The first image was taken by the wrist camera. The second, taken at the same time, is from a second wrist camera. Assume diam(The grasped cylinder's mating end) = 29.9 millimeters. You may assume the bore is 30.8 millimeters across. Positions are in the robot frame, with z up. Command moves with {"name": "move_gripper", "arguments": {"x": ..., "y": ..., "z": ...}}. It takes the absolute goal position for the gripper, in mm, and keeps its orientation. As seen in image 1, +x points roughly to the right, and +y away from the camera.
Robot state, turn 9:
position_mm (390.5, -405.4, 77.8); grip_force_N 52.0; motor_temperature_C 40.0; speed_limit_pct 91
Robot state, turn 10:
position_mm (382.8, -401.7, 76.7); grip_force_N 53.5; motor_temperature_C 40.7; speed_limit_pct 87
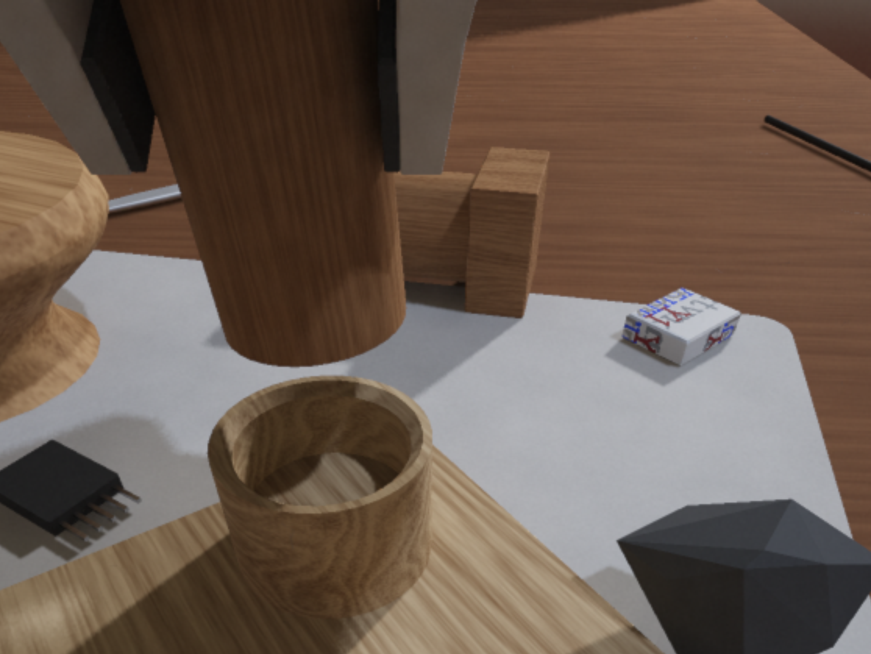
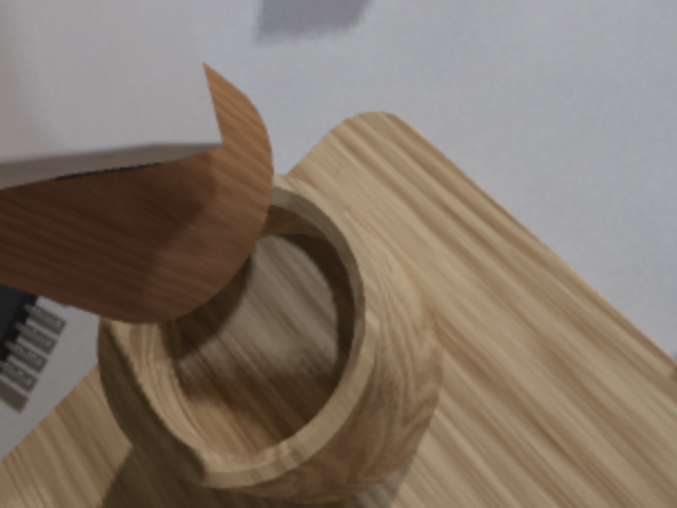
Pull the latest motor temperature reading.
40.7 C

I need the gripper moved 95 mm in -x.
{"name": "move_gripper", "arguments": {"x": 287.8, "y": -401.7, "z": 76.7}}

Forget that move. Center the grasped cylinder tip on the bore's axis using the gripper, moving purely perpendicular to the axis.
{"name": "move_gripper", "arguments": {"x": 383.0, "y": -412.9, "z": 76.7}}

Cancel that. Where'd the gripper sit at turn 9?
(390.5, -405.4, 77.8)
